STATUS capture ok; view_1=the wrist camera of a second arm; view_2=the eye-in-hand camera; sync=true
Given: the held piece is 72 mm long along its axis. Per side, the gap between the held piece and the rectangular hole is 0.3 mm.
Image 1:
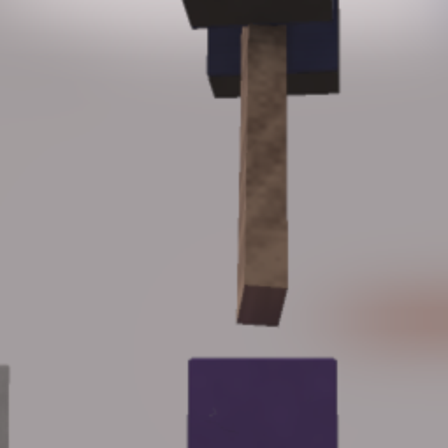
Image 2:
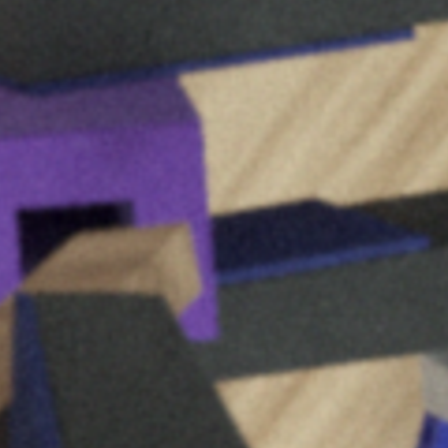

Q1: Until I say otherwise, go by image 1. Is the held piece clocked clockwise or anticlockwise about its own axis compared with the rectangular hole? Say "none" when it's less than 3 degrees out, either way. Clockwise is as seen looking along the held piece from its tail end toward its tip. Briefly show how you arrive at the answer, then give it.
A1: Across its tip, its midline runs from (240, 304) to (283, 308)
Matched to the rectangular hole, that would run from (240, 306) to (283, 306)
So it's rolled about 7° anticlockwise
Final answer: anticlockwise
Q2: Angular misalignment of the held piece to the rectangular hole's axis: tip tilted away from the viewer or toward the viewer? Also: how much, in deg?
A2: 20 degrees toward
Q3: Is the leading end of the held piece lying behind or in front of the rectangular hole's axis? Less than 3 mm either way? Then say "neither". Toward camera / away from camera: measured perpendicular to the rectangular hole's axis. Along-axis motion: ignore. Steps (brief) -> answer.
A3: Image 1: tip at (261, 306), rectangular hole at (262, 374)
Image 2: tip at (139, 262), rectangular hole at (77, 240)
Let g be the gap along the axis, d the offset away from image 1's camera, and s the offset to the right in image 1
s ≈ -0.1 mm
In image 1 it looks 9.0 mm out along the axis: 0.98 g - 0.19 d = 9.0
In image 2 it looks 4.3 mm across the axis (right is positive): -0.98 d + 0.19 s = 4.3
Solving: g = 8.3 mm, d = -4.4 mm
Final answer: in front
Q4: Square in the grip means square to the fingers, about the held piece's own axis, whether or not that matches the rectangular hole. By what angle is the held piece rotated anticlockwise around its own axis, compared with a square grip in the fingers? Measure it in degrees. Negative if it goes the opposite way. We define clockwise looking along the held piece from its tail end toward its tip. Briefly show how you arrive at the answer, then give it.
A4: Across its tip, its midline runs from (240, 304) to (283, 308)
Square in the fingers, that would run from (240, 307) to (283, 305)
So it's rolled about 13° anticlockwise
Final answer: 13
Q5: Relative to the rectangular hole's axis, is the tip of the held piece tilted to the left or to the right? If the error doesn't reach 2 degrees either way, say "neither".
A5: neither
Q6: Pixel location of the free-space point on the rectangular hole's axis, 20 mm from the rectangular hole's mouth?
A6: (262, 231)
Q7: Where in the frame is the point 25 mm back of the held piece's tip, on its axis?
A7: (262, 161)
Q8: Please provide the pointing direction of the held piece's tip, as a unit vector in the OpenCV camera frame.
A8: [0.00, 0.85, -0.53]
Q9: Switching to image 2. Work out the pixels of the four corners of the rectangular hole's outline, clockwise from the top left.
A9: (14, 208), (134, 199), (139, 273), (20, 282)
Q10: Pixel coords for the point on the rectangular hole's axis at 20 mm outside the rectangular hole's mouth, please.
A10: (94, 302)
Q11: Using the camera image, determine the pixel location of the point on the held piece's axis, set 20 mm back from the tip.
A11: (69, 330)
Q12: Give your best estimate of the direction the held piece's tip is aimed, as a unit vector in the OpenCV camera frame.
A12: [0.36, -0.15, 0.92]
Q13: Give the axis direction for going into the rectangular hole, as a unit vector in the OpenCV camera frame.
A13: [0.02, -0.14, 0.99]
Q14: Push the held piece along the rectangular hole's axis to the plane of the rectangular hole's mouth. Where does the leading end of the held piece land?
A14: (130, 238)
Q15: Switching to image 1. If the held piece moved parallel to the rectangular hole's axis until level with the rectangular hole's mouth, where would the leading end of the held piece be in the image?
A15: (261, 367)
